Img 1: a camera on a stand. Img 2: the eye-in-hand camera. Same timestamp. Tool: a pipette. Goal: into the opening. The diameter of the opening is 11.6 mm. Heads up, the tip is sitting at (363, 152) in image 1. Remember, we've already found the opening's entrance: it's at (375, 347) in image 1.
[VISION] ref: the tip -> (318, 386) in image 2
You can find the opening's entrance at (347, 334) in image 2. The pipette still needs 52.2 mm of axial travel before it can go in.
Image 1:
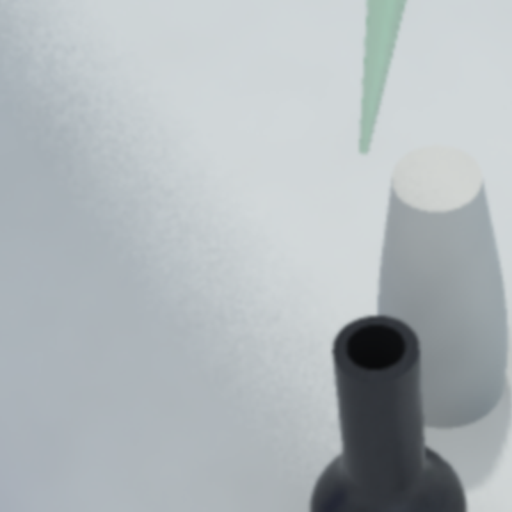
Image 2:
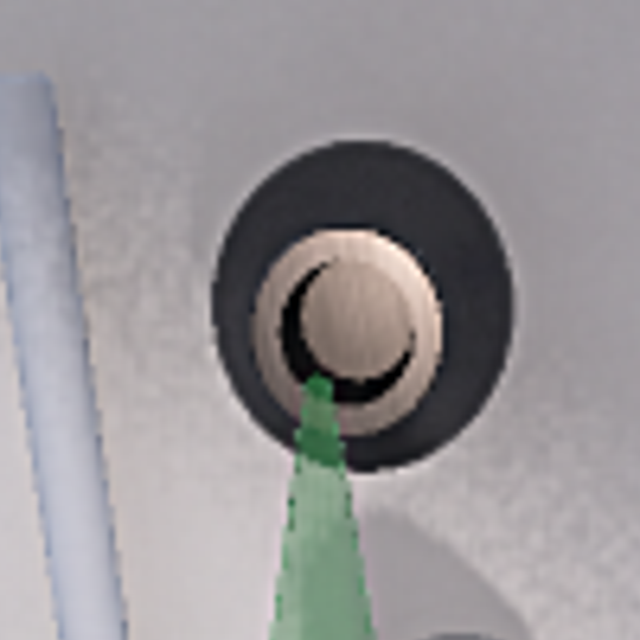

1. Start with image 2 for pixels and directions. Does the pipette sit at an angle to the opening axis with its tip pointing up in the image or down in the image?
up

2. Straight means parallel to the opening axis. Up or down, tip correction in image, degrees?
Down 31°

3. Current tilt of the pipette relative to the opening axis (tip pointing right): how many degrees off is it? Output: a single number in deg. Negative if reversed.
-2

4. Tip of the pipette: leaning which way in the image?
Left
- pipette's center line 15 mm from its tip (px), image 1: (375, 69)
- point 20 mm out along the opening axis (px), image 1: (370, 278)
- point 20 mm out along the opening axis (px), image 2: (338, 346)
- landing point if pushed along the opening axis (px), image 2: (346, 344)
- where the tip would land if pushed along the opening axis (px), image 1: (377, 344)

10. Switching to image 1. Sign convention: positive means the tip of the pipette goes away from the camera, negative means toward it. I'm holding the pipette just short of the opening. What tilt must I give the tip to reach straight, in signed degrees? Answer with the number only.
29
